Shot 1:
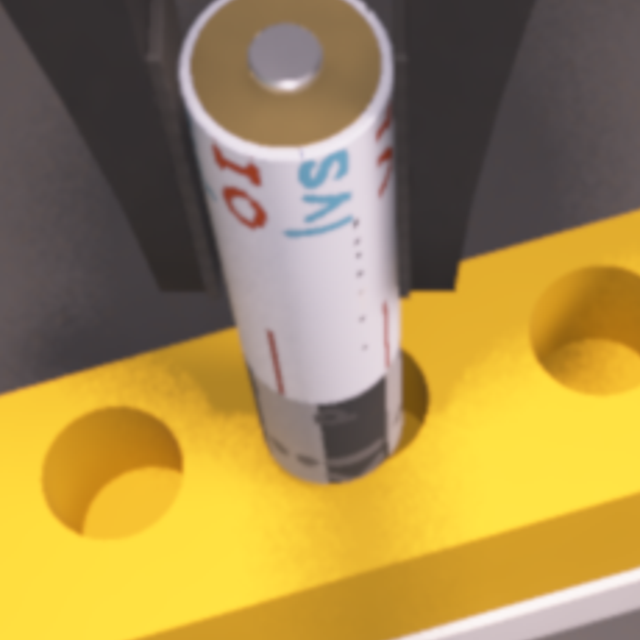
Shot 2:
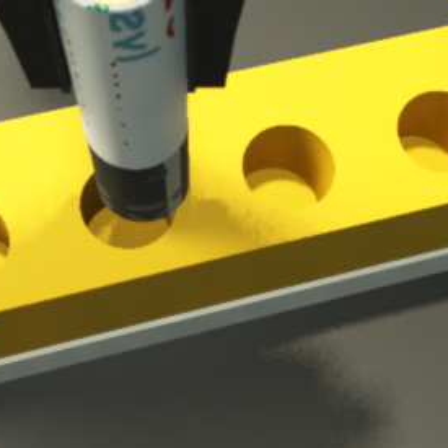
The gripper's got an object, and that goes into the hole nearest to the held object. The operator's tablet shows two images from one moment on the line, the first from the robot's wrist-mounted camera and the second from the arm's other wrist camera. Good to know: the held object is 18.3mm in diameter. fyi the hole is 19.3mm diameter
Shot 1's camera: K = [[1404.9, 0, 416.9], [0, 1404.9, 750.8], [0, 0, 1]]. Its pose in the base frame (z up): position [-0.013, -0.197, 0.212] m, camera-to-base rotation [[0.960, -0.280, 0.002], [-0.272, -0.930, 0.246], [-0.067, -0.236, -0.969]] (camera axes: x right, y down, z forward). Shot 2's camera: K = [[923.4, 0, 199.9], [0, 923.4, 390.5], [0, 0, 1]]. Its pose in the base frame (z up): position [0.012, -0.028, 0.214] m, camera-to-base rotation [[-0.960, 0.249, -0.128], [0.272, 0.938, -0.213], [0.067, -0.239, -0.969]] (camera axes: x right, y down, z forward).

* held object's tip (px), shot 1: [331, 420]
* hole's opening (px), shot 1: [357, 401]
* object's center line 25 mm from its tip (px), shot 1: [318, 317]
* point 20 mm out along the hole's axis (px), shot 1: [338, 320]
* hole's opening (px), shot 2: [128, 203]
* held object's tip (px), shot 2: [143, 180]
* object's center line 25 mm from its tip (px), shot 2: [135, 113]
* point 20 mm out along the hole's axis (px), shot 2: [127, 154]
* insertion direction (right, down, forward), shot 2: [-0.07, 0.24, 0.97]
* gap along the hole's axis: 2.5 mm
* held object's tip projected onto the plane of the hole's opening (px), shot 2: [143, 185]
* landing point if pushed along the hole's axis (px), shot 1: [333, 429]

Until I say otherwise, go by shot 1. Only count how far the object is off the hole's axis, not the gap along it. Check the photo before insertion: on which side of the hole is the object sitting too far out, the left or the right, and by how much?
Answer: The left, 3.9 mm

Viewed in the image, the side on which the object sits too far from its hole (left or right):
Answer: Left

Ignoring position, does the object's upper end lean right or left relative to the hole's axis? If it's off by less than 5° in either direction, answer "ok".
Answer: ok

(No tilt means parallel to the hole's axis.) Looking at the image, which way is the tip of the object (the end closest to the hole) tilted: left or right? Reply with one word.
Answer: left

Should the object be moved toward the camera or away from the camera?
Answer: away from the camera

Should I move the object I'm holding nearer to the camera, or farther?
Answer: I should move it farther.
